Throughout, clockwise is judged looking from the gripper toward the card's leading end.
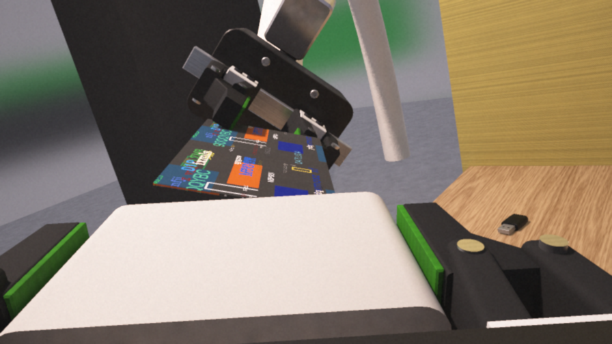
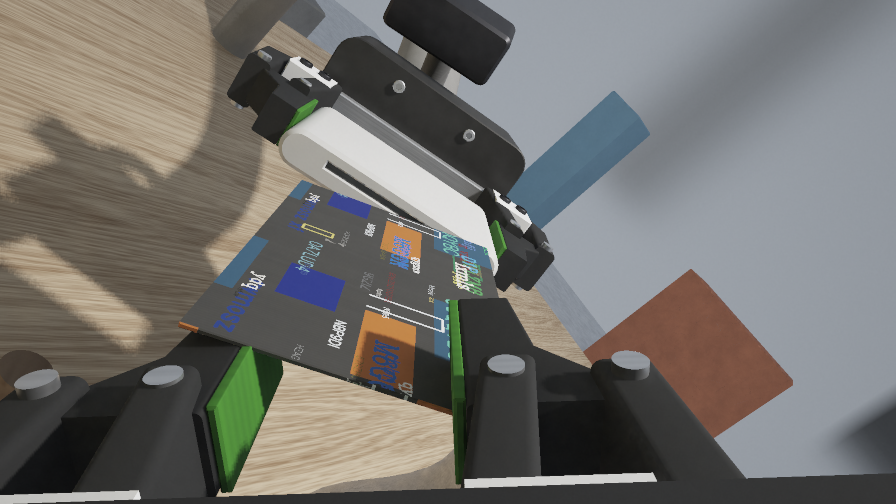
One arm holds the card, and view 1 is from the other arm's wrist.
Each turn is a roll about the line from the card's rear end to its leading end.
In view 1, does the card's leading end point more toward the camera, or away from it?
Toward

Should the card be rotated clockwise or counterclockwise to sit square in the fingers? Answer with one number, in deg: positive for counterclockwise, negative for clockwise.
23
